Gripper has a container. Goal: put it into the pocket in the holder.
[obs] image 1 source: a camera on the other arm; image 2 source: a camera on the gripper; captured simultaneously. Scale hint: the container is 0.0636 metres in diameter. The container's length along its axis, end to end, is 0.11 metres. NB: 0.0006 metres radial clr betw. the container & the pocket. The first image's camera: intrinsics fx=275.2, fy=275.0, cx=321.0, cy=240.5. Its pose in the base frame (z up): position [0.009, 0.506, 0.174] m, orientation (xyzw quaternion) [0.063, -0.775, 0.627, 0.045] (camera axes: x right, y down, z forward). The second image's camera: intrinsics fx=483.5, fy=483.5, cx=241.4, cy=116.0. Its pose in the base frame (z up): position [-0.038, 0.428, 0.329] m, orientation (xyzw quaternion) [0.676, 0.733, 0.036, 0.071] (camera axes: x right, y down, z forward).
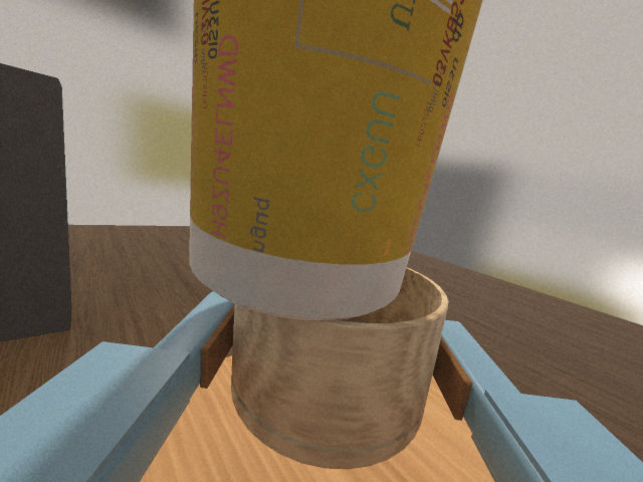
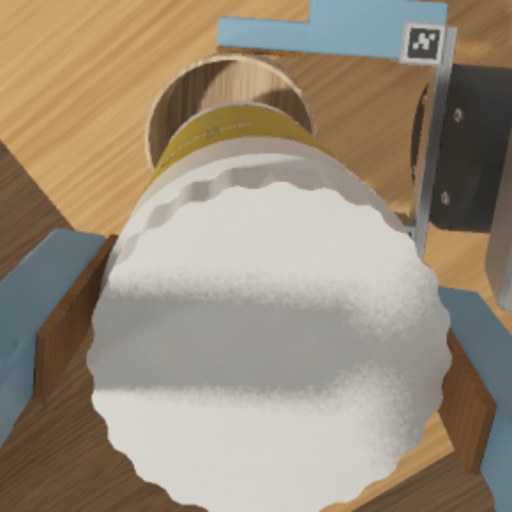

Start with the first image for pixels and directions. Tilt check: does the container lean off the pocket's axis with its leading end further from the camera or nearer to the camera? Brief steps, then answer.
If it were straight, the container would be seen about 72° from end-on
It's seen about 66° from end-on
Its tail end leans 72 - 66 = 6° nearer to the camera, so its leading end points further from the camera
=> Further

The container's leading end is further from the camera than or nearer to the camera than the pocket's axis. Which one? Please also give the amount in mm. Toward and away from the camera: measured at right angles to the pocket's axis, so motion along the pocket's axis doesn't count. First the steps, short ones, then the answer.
The first image: leading end at [298, 264], pocket at [340, 274]
The second image: leading end at [241, 181], pocket at [230, 142]
Let g be the gap along the axis, d the offset away from the first image's camera, and s the offset to the right in the first image
s ≈ -14.2 mm
In the first image it looks 1.2 mm out along the axis: 0.95 g + 0.32 d + 0.03 s = 1.2
In the second image it looks 8.7 mm across the axis (right is positive): -0.97 d - 0.24 s = 8.7
Solving: g = 3.5 mm, d = -5.5 mm
=> Nearer, 5.5 mm

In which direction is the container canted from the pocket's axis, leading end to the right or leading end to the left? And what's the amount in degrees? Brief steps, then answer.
Leading end at [298, 264]
50 mm back along its center line: [325, 92]
If it were straight, that would be at [315, 96]
The difference has a component of 10.3 px to the right
At about 3.65 px/mm, that's 10.3 / 3.65 = 2.8 mm
Its tail end leans asin(2.8 / 50) = 3° that way, so its leading end points to the left
=> Left, 3°

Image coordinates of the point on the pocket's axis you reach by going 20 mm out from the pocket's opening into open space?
[348, 216]

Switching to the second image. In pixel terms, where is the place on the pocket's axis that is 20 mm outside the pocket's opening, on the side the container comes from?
[225, 156]

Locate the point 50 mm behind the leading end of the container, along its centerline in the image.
[249, 227]

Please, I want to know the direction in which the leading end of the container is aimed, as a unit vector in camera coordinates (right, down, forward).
[-0.05, -0.14, 0.99]

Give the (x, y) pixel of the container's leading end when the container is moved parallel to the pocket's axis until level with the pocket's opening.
[241, 178]

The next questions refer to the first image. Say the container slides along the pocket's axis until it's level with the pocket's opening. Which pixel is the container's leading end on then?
[297, 275]

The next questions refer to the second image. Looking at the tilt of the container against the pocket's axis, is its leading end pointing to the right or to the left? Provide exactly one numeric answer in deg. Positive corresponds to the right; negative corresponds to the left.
-5

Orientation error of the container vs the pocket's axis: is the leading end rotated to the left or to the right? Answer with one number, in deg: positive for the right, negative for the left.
-5

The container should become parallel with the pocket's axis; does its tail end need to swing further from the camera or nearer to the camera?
Further

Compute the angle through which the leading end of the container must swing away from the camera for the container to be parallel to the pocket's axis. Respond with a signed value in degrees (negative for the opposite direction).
-4
